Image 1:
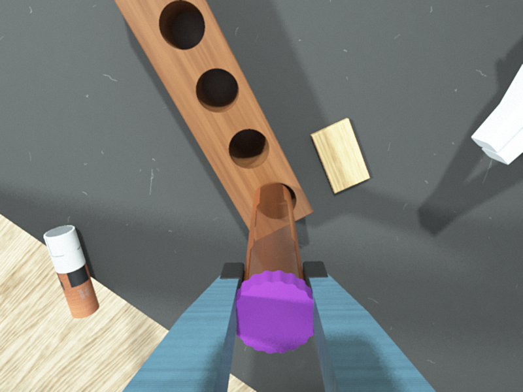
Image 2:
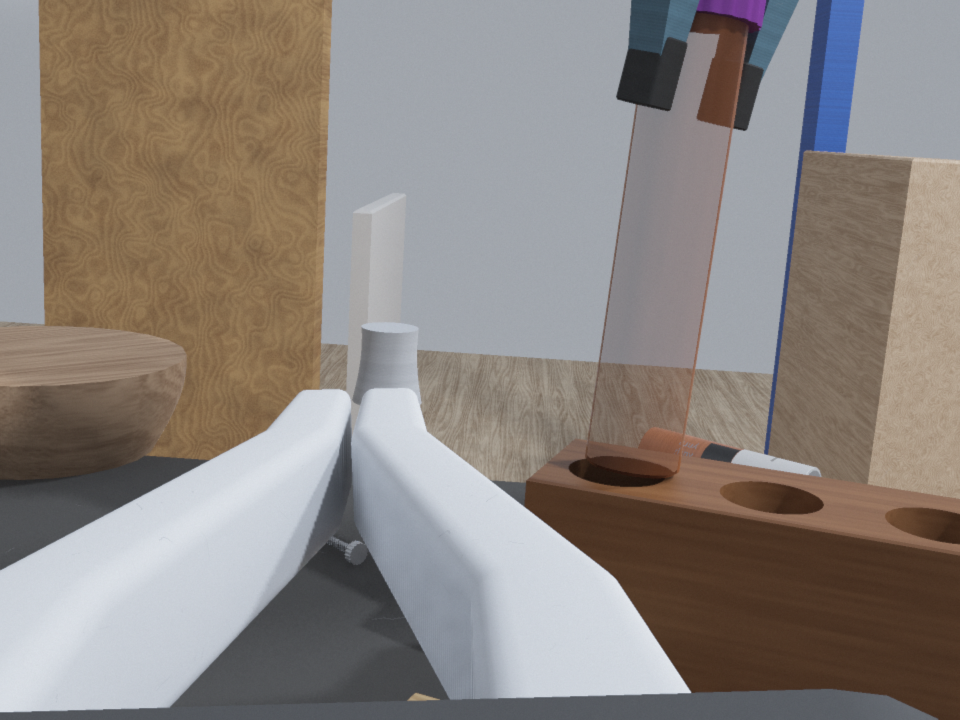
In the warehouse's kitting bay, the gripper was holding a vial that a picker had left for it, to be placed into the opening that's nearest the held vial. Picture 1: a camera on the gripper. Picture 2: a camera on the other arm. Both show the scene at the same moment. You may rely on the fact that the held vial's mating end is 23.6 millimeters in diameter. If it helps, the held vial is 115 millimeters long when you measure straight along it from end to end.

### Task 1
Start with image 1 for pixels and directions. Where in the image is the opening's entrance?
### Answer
[277, 201]
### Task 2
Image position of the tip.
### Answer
[272, 199]
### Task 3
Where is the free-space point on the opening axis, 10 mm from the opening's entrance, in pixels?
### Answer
[279, 207]
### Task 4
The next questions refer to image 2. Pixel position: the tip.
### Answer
[631, 466]
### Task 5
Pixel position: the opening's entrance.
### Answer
[616, 471]
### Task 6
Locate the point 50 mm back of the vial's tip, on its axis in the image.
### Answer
[661, 267]
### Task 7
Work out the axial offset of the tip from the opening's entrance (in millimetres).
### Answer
1.2 mm
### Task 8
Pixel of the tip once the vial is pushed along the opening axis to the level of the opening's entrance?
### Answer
[630, 471]
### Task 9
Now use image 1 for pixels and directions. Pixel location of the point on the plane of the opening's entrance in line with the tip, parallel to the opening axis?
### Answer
[271, 198]
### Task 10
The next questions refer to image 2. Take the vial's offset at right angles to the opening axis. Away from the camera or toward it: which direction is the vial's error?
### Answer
Away from the camera.
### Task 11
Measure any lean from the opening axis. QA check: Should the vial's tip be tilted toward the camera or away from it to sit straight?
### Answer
The tip should be tilted 5° away from the camera.
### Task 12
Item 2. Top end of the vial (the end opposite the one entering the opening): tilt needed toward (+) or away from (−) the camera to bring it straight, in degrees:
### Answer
5°
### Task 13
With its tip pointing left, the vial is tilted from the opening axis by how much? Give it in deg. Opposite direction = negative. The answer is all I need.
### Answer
+3
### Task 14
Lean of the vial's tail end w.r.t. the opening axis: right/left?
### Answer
Right
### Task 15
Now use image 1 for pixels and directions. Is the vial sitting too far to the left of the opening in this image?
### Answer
Yes
